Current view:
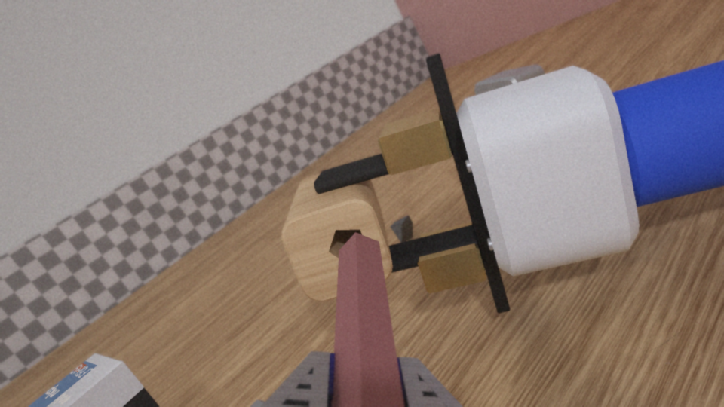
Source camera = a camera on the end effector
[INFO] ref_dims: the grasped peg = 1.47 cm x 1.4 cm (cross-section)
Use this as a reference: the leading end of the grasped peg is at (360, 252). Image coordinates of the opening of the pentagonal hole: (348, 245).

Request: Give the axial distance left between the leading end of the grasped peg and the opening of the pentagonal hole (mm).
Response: 19.0 mm

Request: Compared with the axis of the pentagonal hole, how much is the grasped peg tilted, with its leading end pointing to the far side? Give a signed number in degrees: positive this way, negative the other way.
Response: -1

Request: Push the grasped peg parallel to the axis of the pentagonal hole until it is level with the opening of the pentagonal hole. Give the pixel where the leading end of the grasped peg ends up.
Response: (359, 233)

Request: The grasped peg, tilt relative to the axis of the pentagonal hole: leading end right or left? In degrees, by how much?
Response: 0 degrees

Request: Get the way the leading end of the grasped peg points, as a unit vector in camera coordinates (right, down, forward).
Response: [-0.02, -0.30, 0.95]

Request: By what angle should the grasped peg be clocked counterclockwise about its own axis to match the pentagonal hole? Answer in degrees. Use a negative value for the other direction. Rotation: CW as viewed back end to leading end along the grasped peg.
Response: +23

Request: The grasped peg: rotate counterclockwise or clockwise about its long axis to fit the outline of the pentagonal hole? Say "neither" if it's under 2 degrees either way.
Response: Counterclockwise

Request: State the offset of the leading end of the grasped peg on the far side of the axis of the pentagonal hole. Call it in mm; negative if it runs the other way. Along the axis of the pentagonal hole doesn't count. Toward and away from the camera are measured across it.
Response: -4.8

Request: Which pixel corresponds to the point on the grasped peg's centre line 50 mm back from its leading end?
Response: (364, 325)

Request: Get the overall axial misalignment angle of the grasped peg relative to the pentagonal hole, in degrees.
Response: 1 degree

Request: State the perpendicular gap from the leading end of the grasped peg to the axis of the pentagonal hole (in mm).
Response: 6.7 mm
